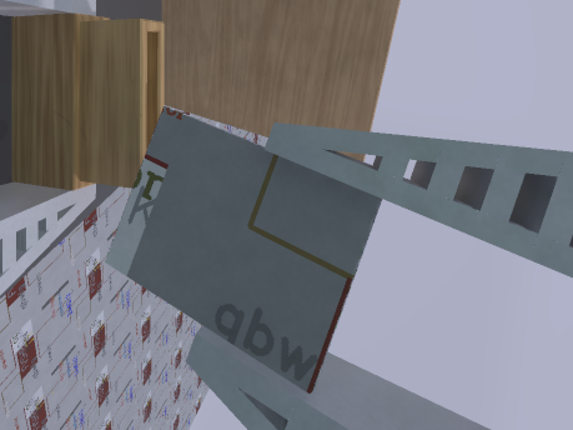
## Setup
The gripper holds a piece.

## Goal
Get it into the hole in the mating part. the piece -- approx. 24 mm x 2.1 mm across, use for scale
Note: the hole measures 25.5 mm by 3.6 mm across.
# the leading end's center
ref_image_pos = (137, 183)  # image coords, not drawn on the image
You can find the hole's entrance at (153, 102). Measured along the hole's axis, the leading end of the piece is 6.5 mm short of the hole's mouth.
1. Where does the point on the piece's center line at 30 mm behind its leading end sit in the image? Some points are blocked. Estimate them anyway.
(331, 284)
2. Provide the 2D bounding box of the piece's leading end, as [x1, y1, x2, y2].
[103, 105, 169, 261]
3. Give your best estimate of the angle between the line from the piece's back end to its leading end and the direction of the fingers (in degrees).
9°
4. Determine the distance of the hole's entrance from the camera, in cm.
8.9 cm
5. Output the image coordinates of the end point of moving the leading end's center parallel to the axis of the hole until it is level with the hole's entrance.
(102, 178)
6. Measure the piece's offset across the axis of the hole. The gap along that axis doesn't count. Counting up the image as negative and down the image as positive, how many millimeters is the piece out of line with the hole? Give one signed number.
+13.0 mm
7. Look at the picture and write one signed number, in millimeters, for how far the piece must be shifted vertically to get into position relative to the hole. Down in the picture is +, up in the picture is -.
-13.0 mm
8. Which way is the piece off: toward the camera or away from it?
Toward the camera, 12.3 mm.
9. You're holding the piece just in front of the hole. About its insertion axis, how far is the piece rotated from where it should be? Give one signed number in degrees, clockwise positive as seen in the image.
+12°
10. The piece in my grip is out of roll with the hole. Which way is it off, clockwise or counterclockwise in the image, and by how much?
Clockwise, by 12°.
